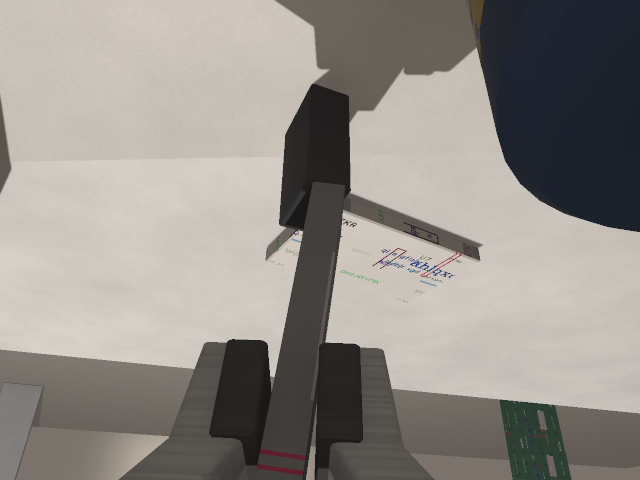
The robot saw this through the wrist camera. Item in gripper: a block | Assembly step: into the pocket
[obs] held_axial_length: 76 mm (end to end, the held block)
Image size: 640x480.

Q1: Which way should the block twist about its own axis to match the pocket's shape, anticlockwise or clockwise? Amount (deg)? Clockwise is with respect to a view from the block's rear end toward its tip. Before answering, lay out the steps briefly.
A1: Across its tip, its midline runs from [316, 204] to [340, 207]
Matched to the pocket, that would run from [317, 201] to [339, 210]
So it's rolled about 22° anticlockwise
=> clockwise, 22°
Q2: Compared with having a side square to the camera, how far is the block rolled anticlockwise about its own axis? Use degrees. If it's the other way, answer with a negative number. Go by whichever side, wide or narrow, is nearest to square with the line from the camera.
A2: 4
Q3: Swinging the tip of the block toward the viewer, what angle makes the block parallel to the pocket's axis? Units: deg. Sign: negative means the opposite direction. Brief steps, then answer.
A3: If it were straight, the block would be seen about 54° from end-on
It's seen about 51° from end-on
Its rear end leans 54 - 51 = 3° toward the viewer, so its tip points away from the viewer
=> 3
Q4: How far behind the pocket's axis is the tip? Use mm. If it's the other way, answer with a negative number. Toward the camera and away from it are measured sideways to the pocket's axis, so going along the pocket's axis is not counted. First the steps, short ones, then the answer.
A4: Tip at [328, 206], pocket at [313, 209]
Gap along the axis ≈ 1.0 mm
Pushed straight in, it lands at [328, 202]
Its miss has a component of 7.1 px toward the viewer
Scale that way ≈ 2.4 px/mm
Offset = 7.1 / 2.4 = 3.0 mm
=> -3.0
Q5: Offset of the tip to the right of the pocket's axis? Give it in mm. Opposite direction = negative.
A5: 3.7
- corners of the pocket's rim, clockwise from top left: [311, 183], [344, 192], [314, 231], [284, 224]
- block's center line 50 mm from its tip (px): [293, 414]
